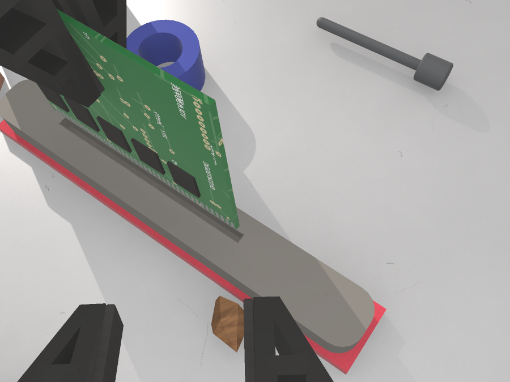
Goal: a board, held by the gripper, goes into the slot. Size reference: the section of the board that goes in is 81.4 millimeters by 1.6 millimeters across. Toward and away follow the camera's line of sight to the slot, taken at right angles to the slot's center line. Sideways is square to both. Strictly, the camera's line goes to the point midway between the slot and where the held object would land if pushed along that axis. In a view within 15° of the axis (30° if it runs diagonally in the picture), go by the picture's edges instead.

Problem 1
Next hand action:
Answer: It's lined up and straight, so slide it straight in.
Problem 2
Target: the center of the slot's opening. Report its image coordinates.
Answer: (145, 174)
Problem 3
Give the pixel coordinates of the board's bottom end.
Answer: (140, 164)
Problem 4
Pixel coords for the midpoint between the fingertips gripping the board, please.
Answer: (98, 83)
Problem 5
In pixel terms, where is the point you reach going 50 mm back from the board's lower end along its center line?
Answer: (94, 70)
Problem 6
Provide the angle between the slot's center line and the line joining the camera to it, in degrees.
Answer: 30.7 deg
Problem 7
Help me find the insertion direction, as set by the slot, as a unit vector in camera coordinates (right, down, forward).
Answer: [0.06, 0.43, 0.90]
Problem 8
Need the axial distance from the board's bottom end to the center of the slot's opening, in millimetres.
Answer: 8.4 mm
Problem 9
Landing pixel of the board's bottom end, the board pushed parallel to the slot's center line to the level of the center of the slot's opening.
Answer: (146, 175)
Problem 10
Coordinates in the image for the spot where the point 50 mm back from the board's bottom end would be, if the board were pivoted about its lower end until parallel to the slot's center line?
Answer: (94, 69)
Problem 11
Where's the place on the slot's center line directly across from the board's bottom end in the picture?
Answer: (139, 163)
